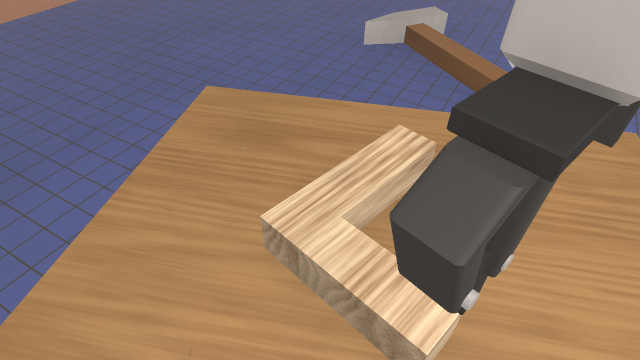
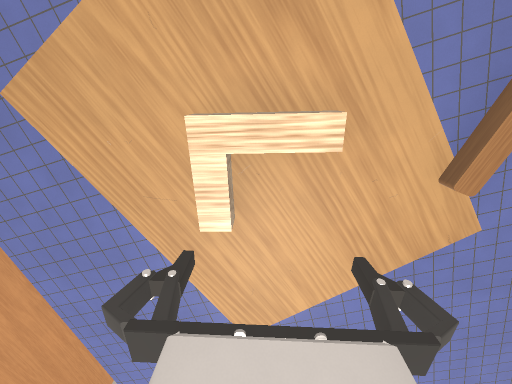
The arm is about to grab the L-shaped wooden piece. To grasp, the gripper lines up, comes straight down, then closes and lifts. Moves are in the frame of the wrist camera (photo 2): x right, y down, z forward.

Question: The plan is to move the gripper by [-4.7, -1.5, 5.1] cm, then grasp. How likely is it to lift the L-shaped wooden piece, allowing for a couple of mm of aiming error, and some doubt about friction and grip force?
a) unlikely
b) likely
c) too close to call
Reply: c

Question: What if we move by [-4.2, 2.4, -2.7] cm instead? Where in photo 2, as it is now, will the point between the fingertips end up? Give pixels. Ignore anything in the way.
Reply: [202, 317]

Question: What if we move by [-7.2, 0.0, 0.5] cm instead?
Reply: [171, 258]

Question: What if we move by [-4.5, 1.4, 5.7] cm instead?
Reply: [220, 257]

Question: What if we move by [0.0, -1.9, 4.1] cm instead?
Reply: [269, 225]

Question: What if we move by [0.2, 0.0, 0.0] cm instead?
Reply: [275, 260]

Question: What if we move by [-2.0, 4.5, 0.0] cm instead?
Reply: [243, 326]

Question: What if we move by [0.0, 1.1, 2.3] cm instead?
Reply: [270, 266]
